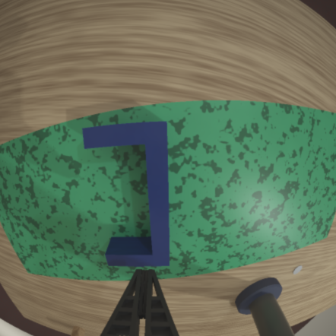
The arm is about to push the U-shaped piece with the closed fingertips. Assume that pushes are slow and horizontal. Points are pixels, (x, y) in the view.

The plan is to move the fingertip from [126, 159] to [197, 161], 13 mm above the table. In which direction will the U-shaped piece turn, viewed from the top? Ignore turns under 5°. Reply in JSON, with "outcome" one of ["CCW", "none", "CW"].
{"outcome": "CW"}

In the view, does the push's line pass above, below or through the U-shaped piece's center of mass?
Above it

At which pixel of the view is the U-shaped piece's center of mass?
[144, 200]

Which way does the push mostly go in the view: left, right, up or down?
right
